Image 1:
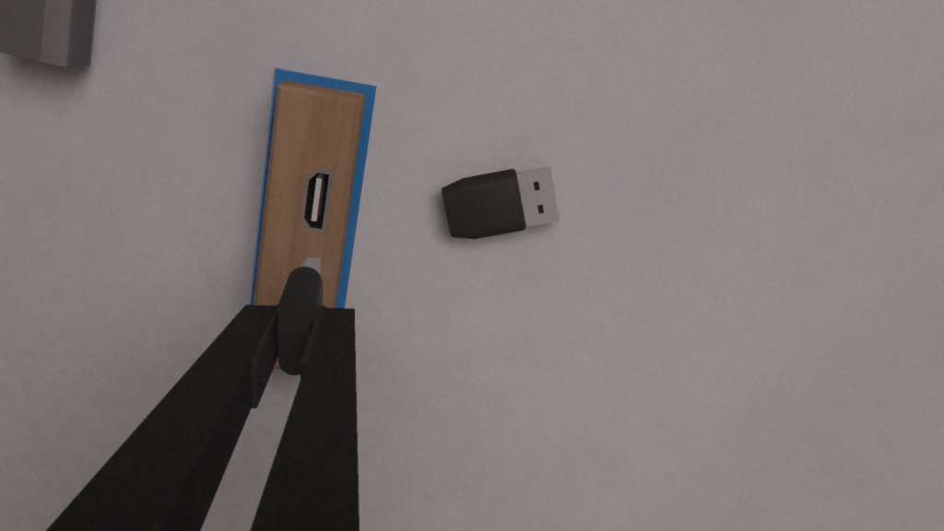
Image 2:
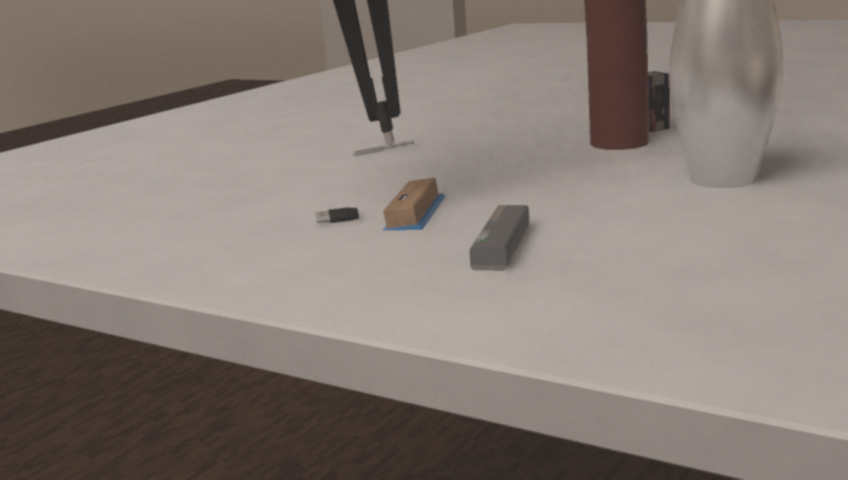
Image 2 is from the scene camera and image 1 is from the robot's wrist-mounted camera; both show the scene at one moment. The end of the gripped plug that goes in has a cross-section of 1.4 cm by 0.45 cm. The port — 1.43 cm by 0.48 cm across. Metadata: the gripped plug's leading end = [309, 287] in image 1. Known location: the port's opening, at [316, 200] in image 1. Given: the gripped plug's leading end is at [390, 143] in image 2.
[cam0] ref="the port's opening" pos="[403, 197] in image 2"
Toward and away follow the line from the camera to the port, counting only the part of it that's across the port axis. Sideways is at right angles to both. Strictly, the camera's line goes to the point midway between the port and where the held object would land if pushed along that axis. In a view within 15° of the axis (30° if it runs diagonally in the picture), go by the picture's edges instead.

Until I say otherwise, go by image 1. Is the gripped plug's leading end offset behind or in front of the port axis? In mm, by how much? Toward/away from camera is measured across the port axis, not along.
behind, 9.3 mm
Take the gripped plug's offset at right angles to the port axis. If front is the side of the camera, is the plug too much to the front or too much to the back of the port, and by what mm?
Too much to the back, 9.3 mm.
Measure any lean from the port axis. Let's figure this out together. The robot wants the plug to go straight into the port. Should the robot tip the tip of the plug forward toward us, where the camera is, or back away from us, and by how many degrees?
Back away from us, 2 degrees.
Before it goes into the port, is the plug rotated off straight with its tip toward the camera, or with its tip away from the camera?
It's rotated with its tip toward the camera.
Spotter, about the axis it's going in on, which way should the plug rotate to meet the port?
Clockwise
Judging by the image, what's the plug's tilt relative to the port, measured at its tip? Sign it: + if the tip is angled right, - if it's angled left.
-2°
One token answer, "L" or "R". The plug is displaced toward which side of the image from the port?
R
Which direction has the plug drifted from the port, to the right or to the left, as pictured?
It has drifted to the right.
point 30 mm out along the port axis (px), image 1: [299, 230]
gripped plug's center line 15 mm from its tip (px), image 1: [302, 314]
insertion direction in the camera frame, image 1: [-0.05, -0.29, 0.96]
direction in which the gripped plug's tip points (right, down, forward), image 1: [-0.07, -0.33, 0.94]
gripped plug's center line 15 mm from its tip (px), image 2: [385, 121]
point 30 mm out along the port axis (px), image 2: [394, 154]
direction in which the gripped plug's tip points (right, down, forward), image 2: [0.21, 0.95, 0.23]
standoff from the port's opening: 35.5 mm
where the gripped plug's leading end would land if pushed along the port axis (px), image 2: [401, 193]
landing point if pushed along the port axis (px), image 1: [327, 244]
